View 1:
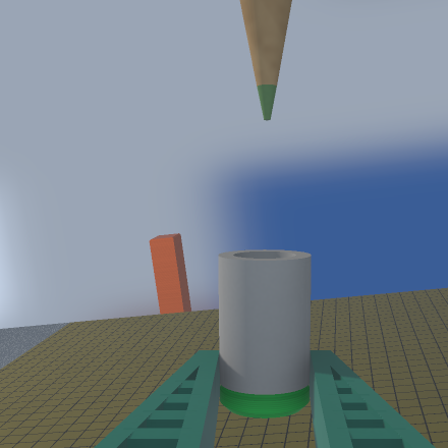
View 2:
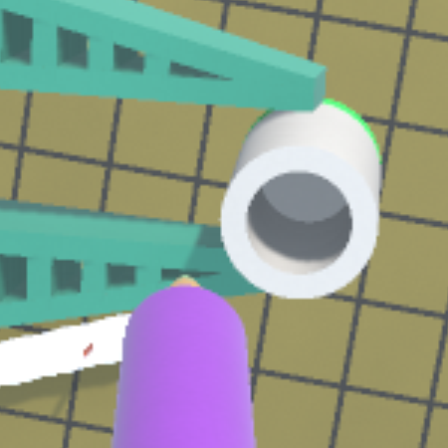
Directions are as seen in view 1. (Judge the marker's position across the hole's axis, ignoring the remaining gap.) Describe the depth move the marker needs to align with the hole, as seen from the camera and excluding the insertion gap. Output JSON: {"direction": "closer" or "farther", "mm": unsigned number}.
{"direction": "farther", "mm": 11}
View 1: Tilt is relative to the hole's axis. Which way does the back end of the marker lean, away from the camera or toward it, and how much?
Away from the camera, 6 degrees.
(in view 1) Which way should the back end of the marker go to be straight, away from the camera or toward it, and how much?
Toward the camera, 6 degrees.
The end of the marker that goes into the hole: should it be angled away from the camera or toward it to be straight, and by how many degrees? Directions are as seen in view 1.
Away from the camera, 6°
